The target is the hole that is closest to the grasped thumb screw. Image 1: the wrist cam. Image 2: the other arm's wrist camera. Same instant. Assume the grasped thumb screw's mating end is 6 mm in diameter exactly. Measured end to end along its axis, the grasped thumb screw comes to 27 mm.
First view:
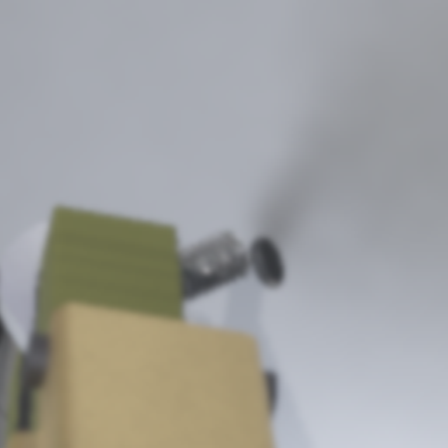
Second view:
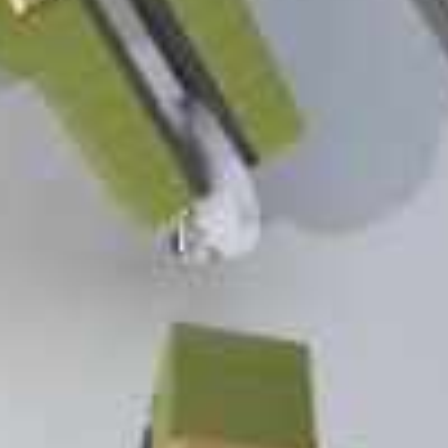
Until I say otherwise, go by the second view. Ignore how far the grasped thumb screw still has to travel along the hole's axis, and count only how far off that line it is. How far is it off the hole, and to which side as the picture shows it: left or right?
1.3 mm to the right
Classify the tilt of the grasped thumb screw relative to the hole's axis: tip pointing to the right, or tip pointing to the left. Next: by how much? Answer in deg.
6° left
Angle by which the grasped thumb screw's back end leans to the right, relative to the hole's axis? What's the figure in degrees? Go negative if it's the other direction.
6
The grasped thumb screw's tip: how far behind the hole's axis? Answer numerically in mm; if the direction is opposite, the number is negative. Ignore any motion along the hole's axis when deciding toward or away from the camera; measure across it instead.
-2.3
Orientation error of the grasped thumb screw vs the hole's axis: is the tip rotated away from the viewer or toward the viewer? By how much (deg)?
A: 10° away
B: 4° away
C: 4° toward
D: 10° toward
C
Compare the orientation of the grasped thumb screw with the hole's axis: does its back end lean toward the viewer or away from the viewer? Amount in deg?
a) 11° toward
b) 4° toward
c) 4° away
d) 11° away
c
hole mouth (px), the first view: [266, 262]
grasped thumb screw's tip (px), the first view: [237, 253]
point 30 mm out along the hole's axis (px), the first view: [33, 342]
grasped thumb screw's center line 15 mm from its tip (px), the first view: [122, 302]
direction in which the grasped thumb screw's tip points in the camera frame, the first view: [0.85, -0.38, 0.37]
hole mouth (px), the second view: [190, 240]
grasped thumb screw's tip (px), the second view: [198, 246]
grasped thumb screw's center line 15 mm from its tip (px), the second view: [208, 189]
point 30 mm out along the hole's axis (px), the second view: [187, 133]
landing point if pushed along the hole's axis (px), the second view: [199, 253]
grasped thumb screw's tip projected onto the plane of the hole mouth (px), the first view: [253, 247]
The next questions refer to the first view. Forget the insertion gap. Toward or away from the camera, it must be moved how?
Toward the camera
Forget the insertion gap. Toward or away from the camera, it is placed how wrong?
Too far away from the camera
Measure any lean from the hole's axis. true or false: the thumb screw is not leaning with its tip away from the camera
true
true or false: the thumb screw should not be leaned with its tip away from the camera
false
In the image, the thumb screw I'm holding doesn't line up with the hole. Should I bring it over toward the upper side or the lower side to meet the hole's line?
lower
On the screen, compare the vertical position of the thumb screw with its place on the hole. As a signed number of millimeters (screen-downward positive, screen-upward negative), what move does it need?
+2.1 mm
